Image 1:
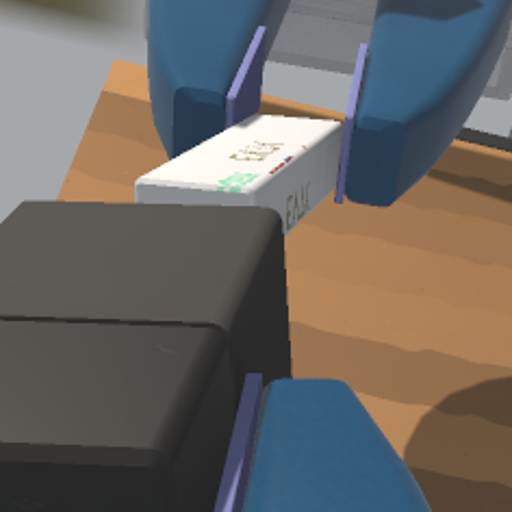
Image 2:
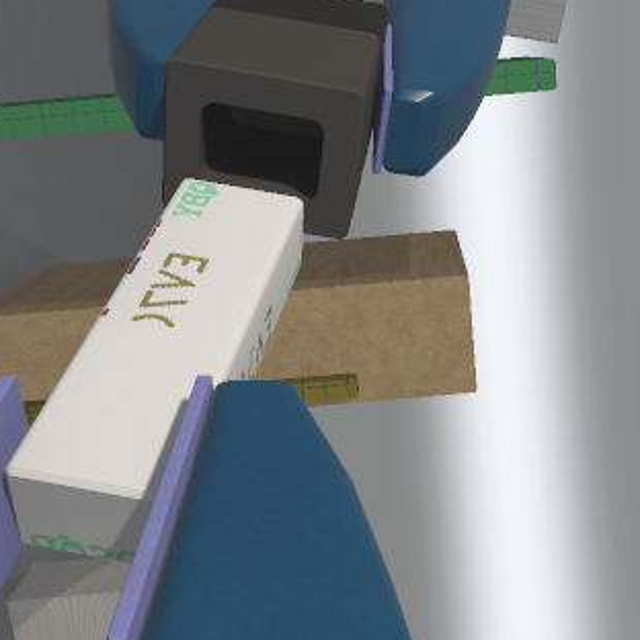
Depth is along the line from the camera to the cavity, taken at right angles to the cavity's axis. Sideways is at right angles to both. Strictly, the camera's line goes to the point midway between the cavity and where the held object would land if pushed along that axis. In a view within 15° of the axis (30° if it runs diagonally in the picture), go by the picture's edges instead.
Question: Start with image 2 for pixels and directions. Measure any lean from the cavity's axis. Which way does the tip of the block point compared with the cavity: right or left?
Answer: Right

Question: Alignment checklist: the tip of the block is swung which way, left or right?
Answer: right

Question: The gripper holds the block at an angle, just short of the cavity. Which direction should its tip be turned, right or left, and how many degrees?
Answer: Left, 2.2 degrees

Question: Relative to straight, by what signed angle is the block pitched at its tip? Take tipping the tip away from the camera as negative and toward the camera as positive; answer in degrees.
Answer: +9.0°

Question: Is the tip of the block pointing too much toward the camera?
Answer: Yes

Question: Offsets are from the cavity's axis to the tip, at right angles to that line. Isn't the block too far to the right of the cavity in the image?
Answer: Yes

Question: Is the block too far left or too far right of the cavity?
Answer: right

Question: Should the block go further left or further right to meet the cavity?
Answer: left

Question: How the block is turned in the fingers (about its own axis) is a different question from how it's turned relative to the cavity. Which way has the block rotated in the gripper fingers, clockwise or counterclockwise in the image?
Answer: Clockwise

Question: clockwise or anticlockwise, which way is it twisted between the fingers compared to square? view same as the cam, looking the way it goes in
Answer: clockwise

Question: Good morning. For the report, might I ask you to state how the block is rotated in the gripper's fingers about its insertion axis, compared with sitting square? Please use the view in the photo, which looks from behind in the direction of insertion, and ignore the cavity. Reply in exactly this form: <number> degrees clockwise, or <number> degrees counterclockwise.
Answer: 5.9 degrees clockwise

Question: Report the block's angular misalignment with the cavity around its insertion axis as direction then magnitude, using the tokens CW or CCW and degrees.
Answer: CCW 2.3

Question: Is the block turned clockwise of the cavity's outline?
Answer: No.
